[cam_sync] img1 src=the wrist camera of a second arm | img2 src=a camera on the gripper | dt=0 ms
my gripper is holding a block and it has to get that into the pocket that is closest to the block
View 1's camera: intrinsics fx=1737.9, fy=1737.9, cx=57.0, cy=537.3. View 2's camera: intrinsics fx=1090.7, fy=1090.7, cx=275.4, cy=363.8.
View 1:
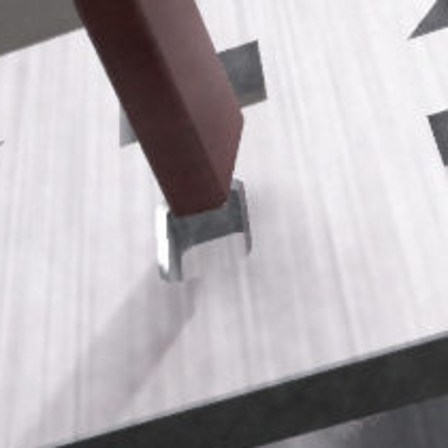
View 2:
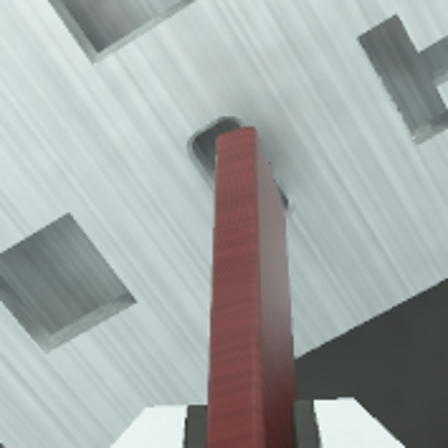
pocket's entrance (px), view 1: [202, 228]
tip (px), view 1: [210, 168]
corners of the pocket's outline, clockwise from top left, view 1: [162, 200], [235, 177], [245, 258], [167, 282]
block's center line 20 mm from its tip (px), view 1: [146, 25]
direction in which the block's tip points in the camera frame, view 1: [0.41, 0.66, 0.63]
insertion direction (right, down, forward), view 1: [0.34, 0.75, 0.57]
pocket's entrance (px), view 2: [241, 178]
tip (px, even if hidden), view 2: [251, 175]
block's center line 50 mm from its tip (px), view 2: [254, 362]
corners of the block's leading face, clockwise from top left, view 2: [217, 136], [252, 126], [283, 212], [250, 221]
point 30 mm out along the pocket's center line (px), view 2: [243, 253]
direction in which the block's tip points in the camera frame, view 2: [-0.03, -0.62, 0.78]
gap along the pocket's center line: 6 mm
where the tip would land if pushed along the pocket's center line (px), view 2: [250, 161]
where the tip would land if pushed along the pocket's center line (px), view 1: [225, 214]

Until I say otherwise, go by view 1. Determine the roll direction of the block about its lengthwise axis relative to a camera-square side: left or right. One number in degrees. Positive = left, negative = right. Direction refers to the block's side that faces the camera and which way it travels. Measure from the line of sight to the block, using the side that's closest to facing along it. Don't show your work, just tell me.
21

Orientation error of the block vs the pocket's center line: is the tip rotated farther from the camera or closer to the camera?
farther

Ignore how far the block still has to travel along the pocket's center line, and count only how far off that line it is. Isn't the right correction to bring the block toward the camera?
Yes

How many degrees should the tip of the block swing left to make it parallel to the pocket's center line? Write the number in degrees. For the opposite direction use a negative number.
5

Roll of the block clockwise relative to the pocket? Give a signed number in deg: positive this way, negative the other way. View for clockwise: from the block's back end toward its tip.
13

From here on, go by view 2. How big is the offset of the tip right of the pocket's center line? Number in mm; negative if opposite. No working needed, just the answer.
2

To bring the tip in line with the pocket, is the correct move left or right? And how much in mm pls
left, 2 mm

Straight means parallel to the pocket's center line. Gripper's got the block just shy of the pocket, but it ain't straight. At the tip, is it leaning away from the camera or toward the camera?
Toward

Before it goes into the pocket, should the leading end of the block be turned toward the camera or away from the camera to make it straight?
away

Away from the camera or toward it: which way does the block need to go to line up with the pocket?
away

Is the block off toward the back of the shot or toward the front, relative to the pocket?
Toward the front
